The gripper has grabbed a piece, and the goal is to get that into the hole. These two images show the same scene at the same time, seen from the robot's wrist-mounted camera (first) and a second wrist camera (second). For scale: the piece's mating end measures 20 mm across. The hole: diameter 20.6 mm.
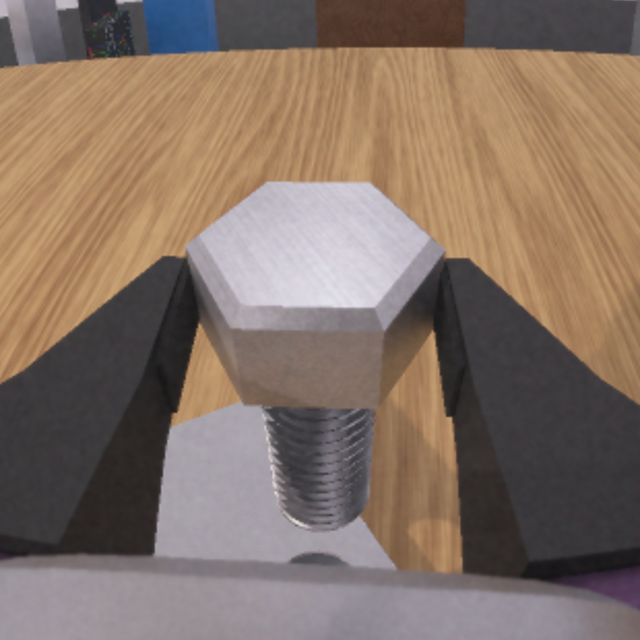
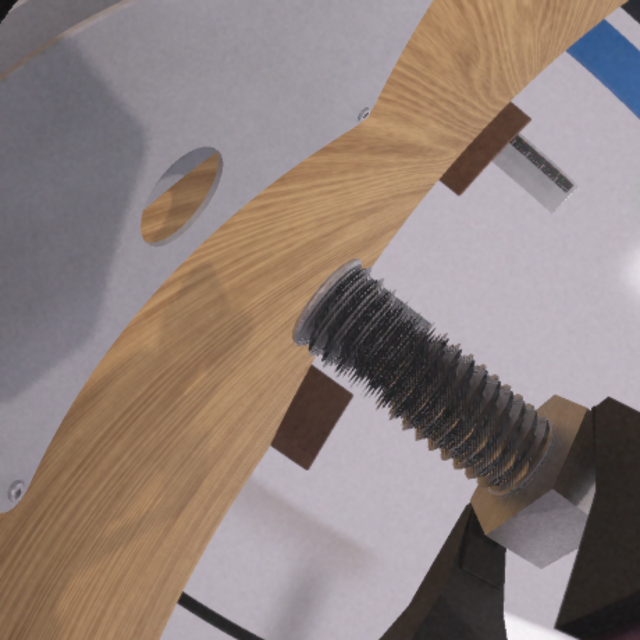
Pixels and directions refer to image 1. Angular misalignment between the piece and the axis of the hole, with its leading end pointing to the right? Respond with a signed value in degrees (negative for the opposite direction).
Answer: -1
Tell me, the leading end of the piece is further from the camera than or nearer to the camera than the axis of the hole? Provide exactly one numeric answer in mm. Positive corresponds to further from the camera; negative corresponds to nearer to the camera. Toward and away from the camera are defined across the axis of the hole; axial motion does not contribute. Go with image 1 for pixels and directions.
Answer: +6
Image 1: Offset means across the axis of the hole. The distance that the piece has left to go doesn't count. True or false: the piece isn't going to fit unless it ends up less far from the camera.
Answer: True
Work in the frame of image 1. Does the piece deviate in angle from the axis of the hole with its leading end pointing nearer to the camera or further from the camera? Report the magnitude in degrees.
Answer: further, 3°
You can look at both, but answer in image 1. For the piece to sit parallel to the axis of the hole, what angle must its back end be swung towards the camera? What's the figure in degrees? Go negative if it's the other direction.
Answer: -3
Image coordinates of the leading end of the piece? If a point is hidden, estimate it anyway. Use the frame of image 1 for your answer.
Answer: (322, 493)
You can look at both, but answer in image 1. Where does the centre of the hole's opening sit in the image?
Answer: (317, 586)
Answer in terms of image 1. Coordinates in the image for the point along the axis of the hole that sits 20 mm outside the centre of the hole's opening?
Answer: (312, 551)
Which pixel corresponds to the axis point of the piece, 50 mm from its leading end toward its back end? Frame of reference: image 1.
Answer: (316, 329)
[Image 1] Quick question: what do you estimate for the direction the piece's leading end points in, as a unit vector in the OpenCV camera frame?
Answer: [0.01, 0.83, 0.56]
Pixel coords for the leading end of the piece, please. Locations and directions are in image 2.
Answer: (323, 297)
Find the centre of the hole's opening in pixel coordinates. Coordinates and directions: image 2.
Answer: (183, 197)
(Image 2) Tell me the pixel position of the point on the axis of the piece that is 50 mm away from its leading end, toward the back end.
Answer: (520, 456)
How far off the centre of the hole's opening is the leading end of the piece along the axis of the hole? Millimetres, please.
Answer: 34 mm
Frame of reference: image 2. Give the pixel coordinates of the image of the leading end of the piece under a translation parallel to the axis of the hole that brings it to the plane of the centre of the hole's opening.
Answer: (202, 201)
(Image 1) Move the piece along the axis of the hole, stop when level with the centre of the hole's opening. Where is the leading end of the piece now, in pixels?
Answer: (328, 562)
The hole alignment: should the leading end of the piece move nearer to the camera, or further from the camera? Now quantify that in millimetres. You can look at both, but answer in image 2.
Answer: nearer, 7 mm
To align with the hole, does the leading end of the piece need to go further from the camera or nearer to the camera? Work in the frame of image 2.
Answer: nearer
